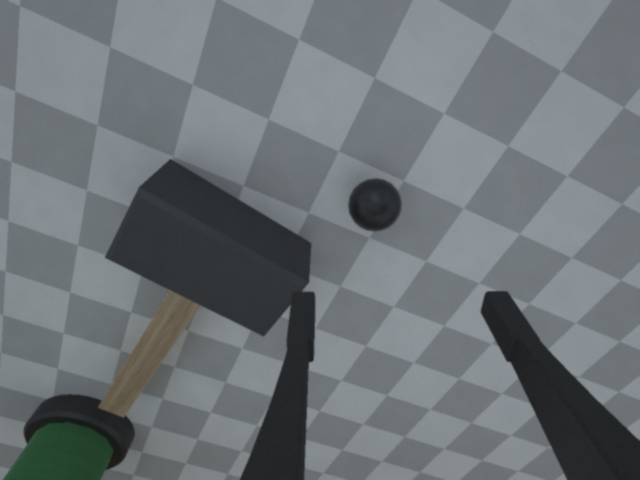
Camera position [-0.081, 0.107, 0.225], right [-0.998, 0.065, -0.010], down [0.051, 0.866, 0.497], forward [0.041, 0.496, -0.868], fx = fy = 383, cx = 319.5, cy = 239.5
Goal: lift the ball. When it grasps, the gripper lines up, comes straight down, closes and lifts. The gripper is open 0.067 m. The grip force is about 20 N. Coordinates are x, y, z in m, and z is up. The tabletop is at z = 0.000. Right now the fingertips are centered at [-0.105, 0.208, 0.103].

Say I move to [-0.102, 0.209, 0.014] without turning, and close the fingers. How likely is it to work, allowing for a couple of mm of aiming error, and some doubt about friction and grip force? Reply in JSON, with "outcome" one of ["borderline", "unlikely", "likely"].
{"outcome": "likely"}
